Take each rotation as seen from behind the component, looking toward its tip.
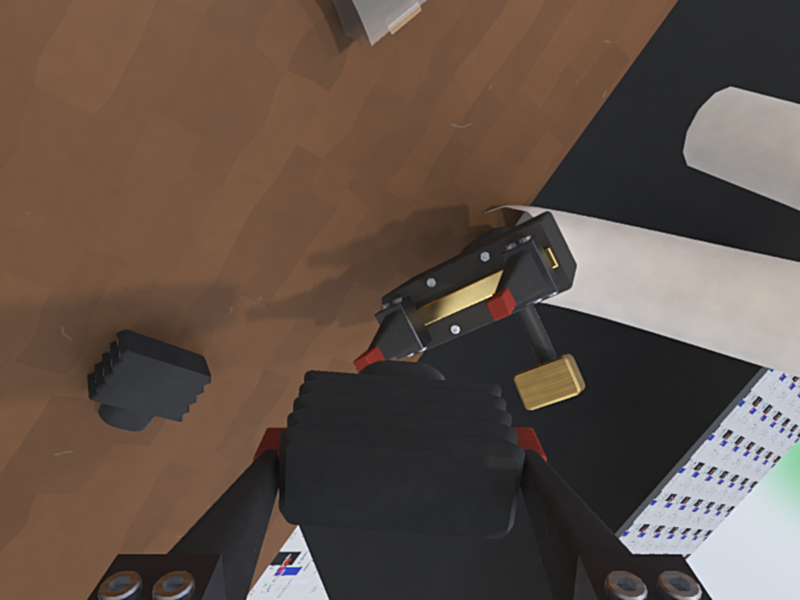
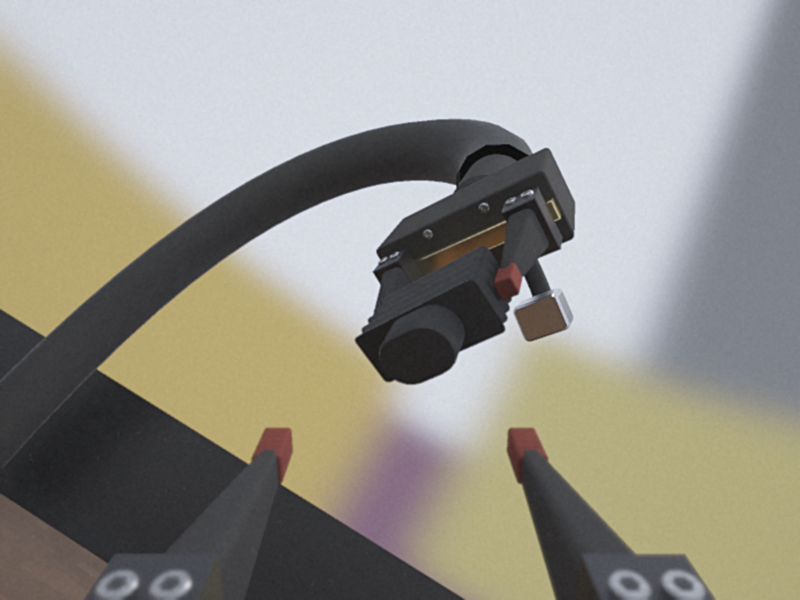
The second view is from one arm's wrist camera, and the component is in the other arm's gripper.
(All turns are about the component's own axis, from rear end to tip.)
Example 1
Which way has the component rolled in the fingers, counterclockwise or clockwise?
Clockwise
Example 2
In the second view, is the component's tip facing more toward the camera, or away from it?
Toward
